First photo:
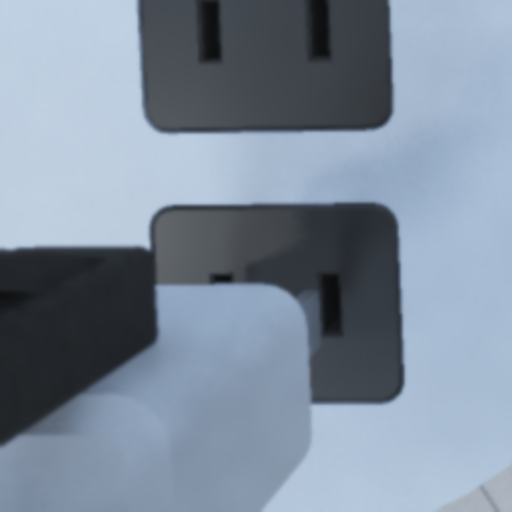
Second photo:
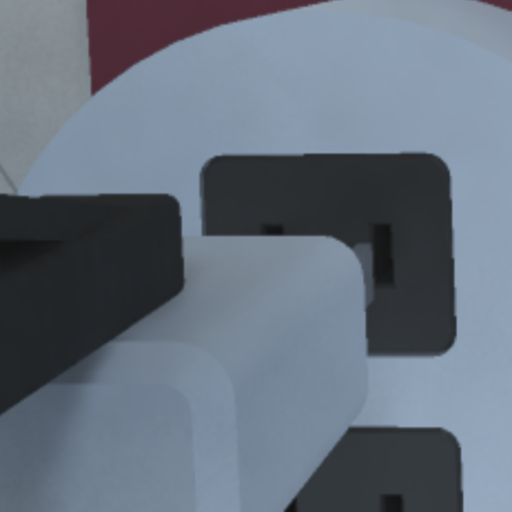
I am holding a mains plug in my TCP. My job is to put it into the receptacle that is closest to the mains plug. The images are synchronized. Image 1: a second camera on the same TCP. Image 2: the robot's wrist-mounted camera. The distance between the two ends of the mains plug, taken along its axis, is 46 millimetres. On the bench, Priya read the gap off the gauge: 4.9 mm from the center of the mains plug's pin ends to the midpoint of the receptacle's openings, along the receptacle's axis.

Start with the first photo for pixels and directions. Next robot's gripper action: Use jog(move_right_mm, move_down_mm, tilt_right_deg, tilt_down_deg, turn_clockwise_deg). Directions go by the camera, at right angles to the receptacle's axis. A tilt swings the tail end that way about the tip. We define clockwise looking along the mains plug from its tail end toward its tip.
jog(0.0, 0.1, 0, 0, 0)
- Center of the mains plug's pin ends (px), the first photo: [258, 317]
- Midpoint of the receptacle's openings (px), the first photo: [276, 304]
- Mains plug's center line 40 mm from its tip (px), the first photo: [33, 495]
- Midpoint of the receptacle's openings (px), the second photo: [327, 256]
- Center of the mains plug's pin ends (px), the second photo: [310, 270]
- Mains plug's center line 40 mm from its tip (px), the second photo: [94, 446]
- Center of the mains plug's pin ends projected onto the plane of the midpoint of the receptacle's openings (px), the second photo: [327, 257]
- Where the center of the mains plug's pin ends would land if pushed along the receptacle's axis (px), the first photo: [276, 303]
